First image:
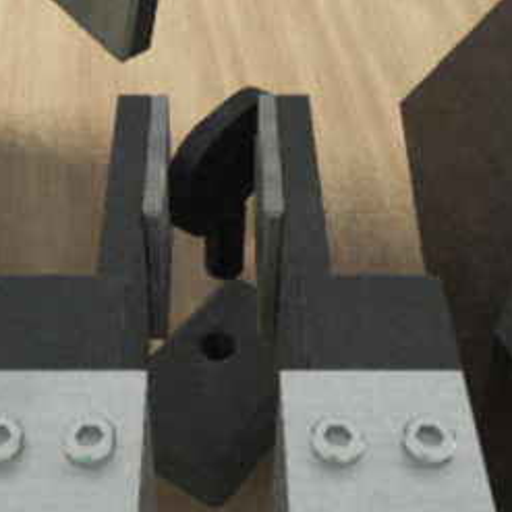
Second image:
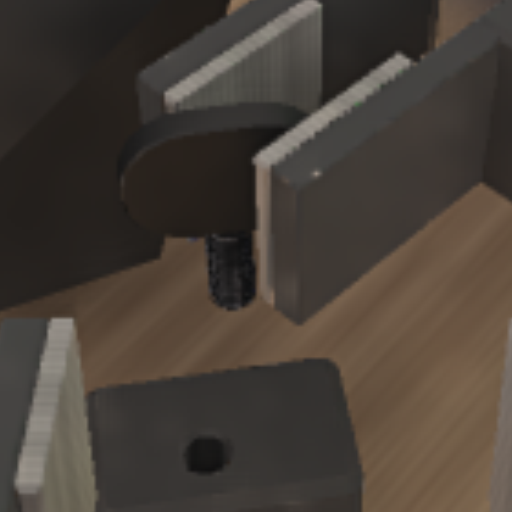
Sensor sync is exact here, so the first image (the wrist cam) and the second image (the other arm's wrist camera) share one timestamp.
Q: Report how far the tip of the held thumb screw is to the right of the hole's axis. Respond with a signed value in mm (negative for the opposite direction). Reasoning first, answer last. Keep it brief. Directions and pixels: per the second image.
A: Tip at (233, 293), hole at (206, 452)
Gap along the axis ≈ 26.7 mm
Pushed straight in, it lands at (242, 418)
Its miss has a component of 39.1 px to the right
Scale that way ≈ 7.28 px/mm
Offset = 39.1 / 7.28 = 5.4 mm
Answer: 5.4
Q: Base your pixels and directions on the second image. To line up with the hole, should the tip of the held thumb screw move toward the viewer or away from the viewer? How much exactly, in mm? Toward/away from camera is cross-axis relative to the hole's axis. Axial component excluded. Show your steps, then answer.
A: The second image: tip at (233, 293), hole at (206, 452)
The first image: tip at (224, 266), hole at (218, 343)
Let g be the gap along the axis, d the offset away from the second image's camera, and s the offset to the right in the second image
s ≈ 5.4 mm
In the second image it looks 19.1 mm out along the axis: 0.56 g + 0.83 d - 0.02 s = 19.1
In the first image it looks 11.2 mm out along the axis: 0.63 g - 0.48 d - 0.61 s = 11.2
Solving: g = 26.8 mm, d = 5.0 mm
Answer: toward, 5.0 mm
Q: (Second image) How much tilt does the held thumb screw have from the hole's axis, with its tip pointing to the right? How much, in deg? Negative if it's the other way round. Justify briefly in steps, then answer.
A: Tip at (233, 293)
20 mm back along its center line: (224, 177)
If it were straight, that would be at (224, 177)
The difference has a component of 0.0 px to the right
At about 8.95 px/mm, that's 0.0 / 8.95 = 0.0 mm
Its top leans asin(0.0 / 20) = 0° that way
Answer: 0
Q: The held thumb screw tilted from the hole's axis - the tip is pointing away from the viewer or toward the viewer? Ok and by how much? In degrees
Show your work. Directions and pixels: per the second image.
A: Tip at (233, 293)
20 mm back along its center line: (224, 177)
If it were straight, that would be at (224, 177)
The difference has a component of 0.0 px away from the viewer
At about 6.4 px/mm, that's 0.0 / 6.4 = 0.0 mm
Its top leans asin(0.0 / 20) = 0° that way
Answer: 0°
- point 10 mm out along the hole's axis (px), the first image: (219, 304)
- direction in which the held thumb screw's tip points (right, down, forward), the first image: [-0.01, 0.77, 0.64]
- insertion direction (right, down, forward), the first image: [-0.01, 0.77, 0.64]
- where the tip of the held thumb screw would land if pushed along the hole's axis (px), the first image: (222, 378)
